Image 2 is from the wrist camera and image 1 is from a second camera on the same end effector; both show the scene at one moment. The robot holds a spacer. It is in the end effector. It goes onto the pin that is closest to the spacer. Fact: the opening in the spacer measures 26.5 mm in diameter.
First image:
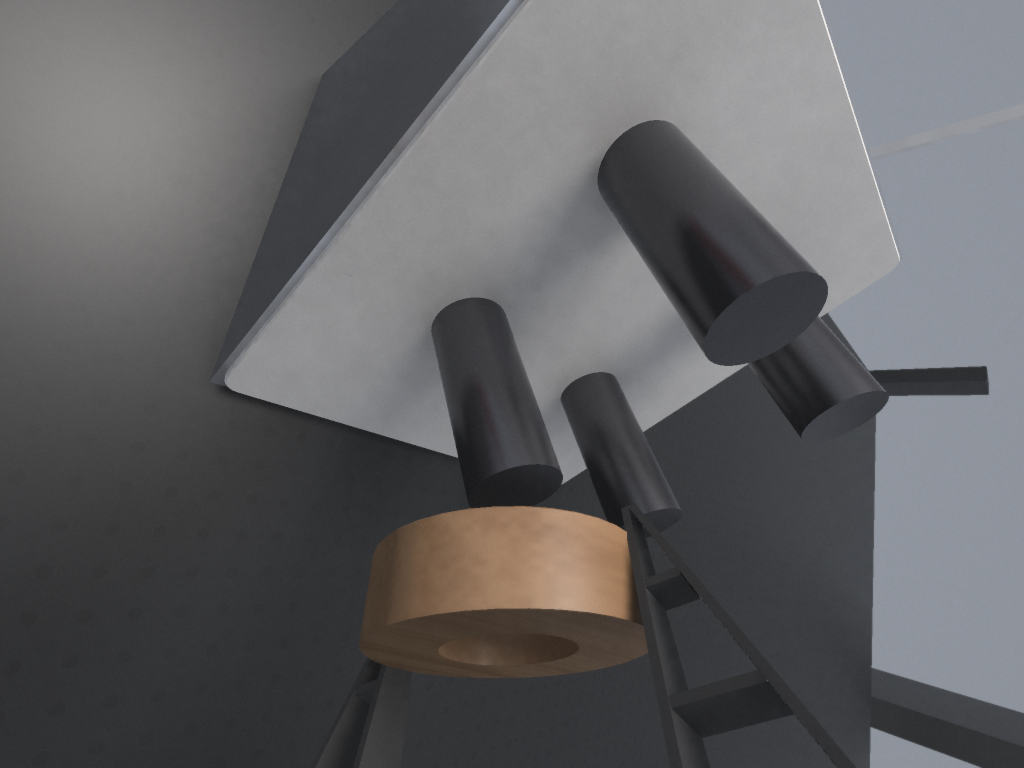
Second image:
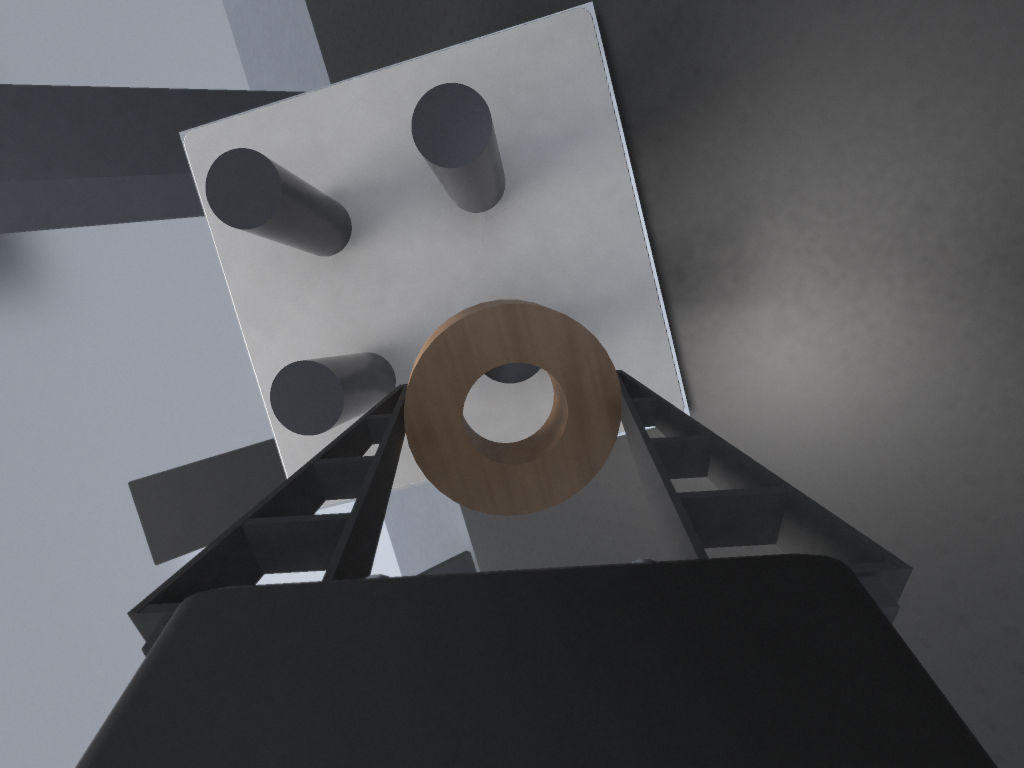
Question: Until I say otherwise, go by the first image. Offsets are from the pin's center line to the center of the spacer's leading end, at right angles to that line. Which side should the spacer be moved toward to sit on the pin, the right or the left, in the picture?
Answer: right
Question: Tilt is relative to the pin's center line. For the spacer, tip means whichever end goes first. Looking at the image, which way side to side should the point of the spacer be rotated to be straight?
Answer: Left
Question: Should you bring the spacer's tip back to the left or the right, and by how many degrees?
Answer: The left, 13°
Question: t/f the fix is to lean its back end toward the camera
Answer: false
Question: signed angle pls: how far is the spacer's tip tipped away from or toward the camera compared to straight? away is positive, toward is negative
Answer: +2°
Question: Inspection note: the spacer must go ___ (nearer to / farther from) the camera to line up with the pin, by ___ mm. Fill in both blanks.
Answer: Farther from, 13 mm
